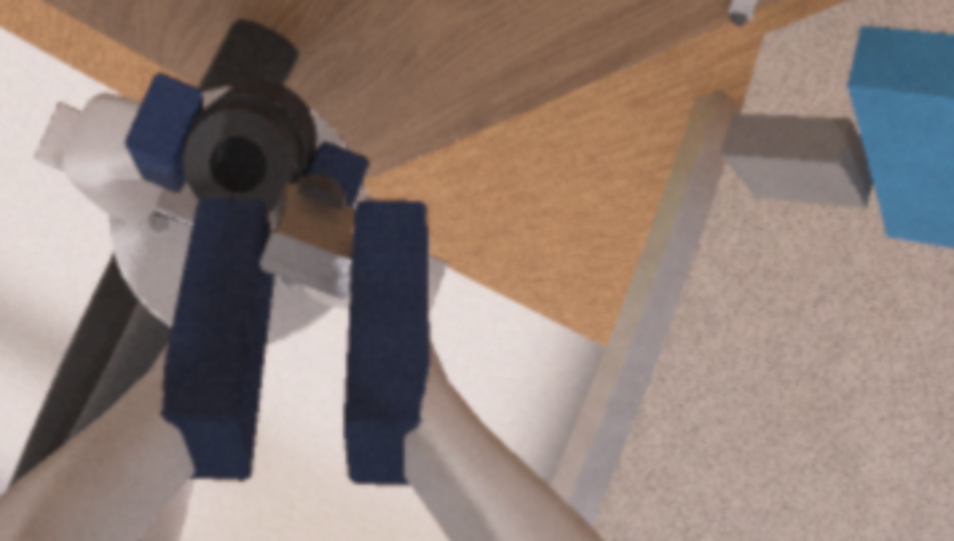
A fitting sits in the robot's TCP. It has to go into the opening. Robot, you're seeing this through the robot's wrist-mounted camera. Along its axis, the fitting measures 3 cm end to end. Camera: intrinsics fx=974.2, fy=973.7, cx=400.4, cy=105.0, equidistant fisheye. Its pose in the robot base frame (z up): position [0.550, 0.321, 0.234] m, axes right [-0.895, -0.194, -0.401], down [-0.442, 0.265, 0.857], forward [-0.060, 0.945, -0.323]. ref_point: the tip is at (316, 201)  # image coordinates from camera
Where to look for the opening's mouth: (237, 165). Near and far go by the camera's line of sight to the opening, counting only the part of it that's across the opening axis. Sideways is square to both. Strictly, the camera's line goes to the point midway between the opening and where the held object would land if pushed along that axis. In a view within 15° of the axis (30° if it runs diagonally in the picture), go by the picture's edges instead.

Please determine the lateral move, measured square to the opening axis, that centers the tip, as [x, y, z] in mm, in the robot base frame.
[13.3, 1.4, 2.7]
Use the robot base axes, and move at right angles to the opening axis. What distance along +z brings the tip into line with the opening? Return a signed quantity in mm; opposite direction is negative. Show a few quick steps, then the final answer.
Move right ≈ -13.0 mm, along [-1.00, 0.03, 0.07]
Move farther from the camera ≈ 4.0 mm, along [0.07, 0.45, 0.89]
z: -13.0 × 0.07 + 4.0 × 0.89 = 2.6 mm
=> 2.6
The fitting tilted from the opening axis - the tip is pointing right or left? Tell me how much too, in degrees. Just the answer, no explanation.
3 degrees left
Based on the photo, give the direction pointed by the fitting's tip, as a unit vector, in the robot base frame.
[0.06, 0.90, -0.43]
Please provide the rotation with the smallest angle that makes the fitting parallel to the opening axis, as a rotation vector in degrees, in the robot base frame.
[-2, 1, 3]
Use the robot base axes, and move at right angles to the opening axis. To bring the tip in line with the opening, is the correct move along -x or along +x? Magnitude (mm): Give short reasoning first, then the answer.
Move right ≈ -13.0 mm, along [-1.00, 0.03, 0.07]
Move farther from the camera ≈ 4.0 mm, along [0.07, 0.45, 0.89]
x: -13.0 × -1.0 + 4.0 × 0.07 = 13.3 mm
=> 13.3 mm +x
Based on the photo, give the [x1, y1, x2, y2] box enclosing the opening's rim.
[209, 136, 266, 193]
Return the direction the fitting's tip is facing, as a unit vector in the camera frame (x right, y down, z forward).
[-0.05, -0.16, 0.99]
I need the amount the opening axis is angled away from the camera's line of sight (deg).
16
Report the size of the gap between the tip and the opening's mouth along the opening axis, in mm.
9.6
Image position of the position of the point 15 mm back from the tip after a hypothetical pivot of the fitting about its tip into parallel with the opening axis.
(306, 230)
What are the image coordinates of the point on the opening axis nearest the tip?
(226, 179)
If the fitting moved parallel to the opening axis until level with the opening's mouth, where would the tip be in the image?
(322, 185)
